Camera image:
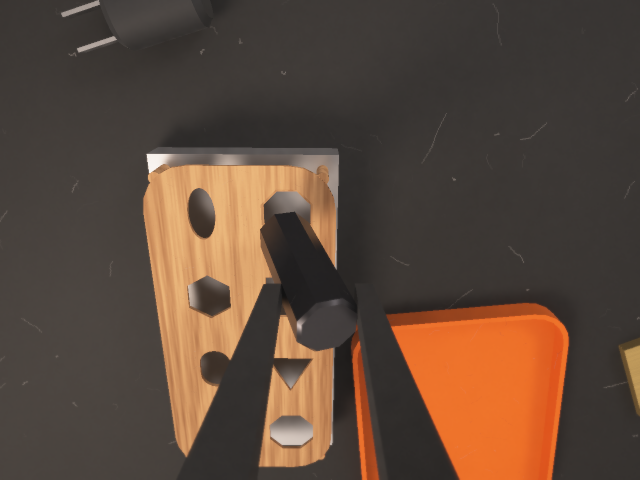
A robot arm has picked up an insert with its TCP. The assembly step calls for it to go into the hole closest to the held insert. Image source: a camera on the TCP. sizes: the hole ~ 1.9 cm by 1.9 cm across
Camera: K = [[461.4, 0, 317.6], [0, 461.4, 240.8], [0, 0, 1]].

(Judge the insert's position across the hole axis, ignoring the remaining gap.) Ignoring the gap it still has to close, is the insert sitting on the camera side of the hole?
No
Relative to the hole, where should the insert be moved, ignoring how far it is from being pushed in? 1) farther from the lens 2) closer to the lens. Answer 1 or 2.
2
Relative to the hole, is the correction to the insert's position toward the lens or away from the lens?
Toward the lens
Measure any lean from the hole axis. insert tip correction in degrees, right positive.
20
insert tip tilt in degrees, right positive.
-20
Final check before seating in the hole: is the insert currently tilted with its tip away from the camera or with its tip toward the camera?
It is tilted with its tip 8° toward the camera.
